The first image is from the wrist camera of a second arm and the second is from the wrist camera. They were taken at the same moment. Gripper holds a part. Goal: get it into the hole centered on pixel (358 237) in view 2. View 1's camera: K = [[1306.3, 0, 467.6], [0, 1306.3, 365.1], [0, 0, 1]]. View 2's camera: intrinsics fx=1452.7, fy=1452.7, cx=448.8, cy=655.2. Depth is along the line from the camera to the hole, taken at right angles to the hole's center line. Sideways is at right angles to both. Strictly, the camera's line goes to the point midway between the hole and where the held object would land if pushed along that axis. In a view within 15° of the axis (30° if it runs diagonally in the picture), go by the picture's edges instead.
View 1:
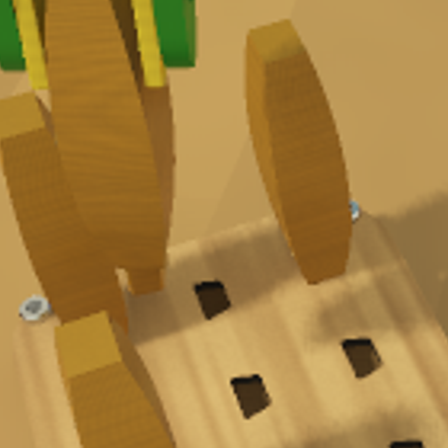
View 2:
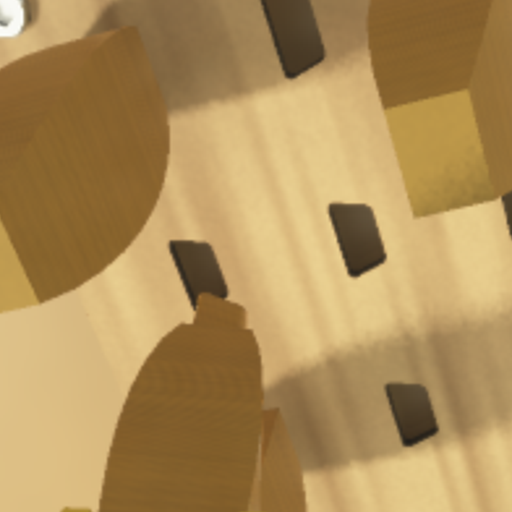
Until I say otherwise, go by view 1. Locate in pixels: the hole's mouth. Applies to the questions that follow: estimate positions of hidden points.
(251, 394)

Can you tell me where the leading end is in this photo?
(150, 273)

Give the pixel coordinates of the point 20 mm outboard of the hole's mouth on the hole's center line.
(228, 311)

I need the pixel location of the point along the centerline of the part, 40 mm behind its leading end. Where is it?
(102, 56)

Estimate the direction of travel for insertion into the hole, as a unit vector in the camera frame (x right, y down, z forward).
[0.04, 0.62, 0.78]

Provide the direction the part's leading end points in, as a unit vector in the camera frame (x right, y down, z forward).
[-0.05, 0.58, 0.81]

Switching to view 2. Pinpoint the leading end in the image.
(222, 333)

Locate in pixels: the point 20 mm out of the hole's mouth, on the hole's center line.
(335, 318)

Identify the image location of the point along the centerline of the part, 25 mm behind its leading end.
(192, 487)

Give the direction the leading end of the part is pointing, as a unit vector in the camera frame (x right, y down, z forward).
[-0.02, -0.67, 0.74]

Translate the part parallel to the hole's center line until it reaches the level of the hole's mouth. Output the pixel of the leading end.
(270, 217)

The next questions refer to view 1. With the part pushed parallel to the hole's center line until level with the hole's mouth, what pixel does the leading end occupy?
(190, 392)

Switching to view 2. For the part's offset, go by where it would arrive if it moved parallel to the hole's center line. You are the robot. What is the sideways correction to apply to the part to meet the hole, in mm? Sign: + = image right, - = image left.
+9.8 mm

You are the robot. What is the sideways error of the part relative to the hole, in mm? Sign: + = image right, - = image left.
-9.8 mm

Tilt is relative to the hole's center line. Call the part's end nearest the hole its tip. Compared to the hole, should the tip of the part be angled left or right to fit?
Right.

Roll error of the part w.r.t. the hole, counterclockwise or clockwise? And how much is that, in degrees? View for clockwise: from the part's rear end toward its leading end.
Clockwise, 21°

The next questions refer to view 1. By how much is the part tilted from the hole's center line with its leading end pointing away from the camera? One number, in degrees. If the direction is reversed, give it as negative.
4

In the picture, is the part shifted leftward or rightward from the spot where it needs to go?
It's shifted leftward.
